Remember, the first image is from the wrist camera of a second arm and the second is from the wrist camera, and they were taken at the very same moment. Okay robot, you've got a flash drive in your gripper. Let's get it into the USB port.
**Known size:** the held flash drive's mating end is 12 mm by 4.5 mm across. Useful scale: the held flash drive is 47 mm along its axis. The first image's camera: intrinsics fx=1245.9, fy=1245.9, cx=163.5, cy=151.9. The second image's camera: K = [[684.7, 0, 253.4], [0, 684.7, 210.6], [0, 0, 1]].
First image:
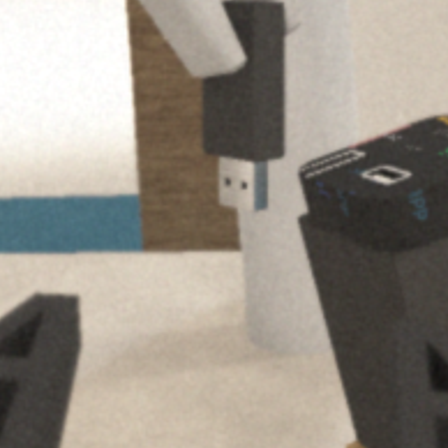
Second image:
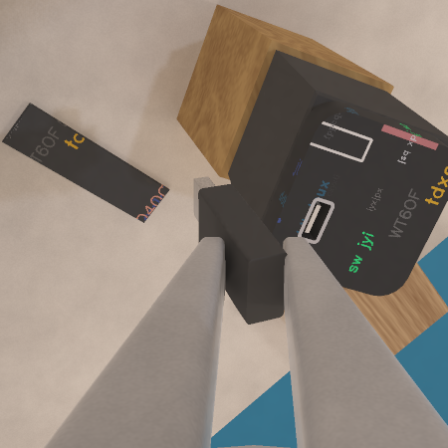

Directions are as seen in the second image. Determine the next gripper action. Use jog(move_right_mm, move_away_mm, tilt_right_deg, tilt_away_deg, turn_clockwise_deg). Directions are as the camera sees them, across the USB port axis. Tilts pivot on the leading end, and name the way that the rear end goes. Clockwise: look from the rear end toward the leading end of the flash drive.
jog(28.8, 23.9, -11, -11, 21)
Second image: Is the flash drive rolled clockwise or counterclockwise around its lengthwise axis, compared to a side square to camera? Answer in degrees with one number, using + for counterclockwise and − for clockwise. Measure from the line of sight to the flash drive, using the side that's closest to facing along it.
-30.1
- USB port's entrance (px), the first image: (385, 174)
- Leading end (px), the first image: (243, 206)
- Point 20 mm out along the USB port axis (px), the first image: (366, 96)
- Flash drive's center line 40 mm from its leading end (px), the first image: (242, 34)
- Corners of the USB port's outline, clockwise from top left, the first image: (364, 174), (382, 167), (407, 175), (389, 182)
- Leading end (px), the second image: (201, 195)
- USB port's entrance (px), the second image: (316, 221)
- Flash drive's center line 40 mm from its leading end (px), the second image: (254, 272)
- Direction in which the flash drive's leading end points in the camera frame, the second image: [-0.38, -0.47, 0.80]
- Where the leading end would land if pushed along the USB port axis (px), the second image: (199, 188)
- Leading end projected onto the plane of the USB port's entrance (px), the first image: (249, 228)
